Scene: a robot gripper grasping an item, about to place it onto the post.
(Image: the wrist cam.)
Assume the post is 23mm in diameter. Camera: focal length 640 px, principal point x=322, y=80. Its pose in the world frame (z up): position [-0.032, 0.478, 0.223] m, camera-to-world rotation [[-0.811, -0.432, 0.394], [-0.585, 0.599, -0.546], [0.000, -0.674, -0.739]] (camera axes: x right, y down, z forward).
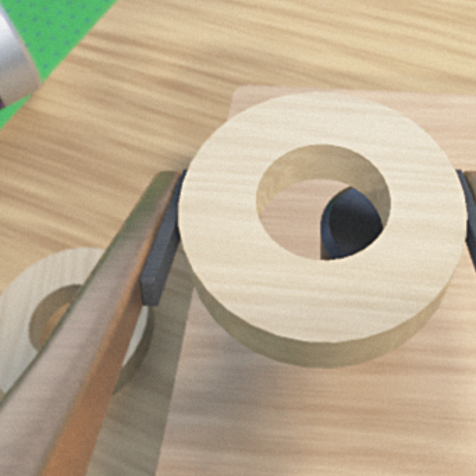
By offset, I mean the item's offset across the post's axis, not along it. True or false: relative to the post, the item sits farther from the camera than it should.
False
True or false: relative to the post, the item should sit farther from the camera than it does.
True
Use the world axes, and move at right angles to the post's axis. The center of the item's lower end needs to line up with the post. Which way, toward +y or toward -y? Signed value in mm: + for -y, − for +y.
14
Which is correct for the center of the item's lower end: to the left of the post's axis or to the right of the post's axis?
left
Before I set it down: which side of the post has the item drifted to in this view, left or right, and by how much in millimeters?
Left, 10 millimeters
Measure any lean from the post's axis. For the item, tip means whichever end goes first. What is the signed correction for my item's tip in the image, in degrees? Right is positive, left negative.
2°
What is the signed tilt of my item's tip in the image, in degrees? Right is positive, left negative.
-2°
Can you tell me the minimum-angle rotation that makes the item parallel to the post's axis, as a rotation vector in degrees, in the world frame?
[-2, 1, 0]
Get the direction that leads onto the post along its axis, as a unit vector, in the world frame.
[0.00, 0.00, -1.00]
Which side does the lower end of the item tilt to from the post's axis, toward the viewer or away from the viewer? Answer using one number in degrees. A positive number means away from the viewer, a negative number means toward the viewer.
-1
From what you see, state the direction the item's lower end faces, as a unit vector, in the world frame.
[0.02, 0.03, -1.00]
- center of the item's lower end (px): x=321, y=231
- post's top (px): x=372, y=222
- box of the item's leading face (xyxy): [187, 128, 453, 369]
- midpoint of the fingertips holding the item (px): x=322, y=179
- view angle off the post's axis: 30°
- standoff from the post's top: 12 mm
